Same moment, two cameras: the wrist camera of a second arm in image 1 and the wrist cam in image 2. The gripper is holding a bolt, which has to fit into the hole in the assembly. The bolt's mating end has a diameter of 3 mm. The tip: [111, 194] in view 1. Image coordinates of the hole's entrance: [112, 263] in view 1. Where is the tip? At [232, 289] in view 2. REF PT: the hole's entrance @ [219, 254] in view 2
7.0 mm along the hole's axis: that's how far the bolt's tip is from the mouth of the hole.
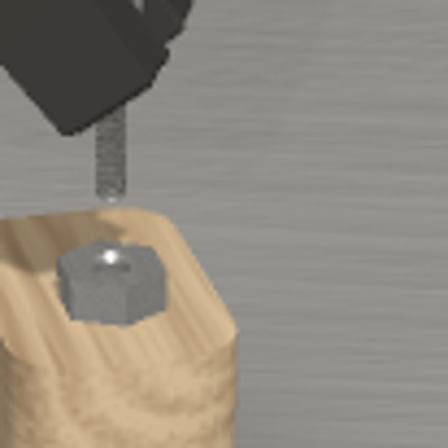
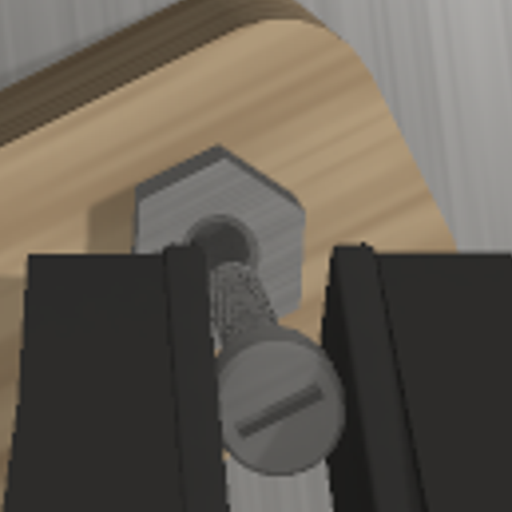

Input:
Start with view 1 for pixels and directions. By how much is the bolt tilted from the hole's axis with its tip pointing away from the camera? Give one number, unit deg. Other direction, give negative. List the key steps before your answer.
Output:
Tip at [111, 194]
10 mm back along its center line: [110, 93]
If it were straight, that would be at [110, 93]
The difference has a component of 0.0 px nearer to the camera
At about 4.31 px/mm, that's 0.0 / 4.31 = 0.0 mm
Its rear end leans asin(0.0 / 10) = 0° that way
So: 0
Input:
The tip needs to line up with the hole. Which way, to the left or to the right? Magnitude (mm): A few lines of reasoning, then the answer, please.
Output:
Tip at [111, 194], hole at [112, 263]
Gap along the axis ≈ 7.0 mm
Pushed straight in, it lands at [111, 263]
Its miss has a component of 0.5 px to the left
Scale that way ≈ 10.67 px/mm
Offset = 0.5 / 10.67 = 0.0 mm
So: 0.0 mm
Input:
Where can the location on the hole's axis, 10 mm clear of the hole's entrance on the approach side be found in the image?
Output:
[111, 164]
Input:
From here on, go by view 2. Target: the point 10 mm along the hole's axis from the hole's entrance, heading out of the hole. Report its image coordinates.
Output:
[238, 304]
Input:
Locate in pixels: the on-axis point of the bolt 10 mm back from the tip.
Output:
[255, 347]
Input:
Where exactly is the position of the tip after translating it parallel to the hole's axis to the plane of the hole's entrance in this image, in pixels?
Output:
[220, 255]
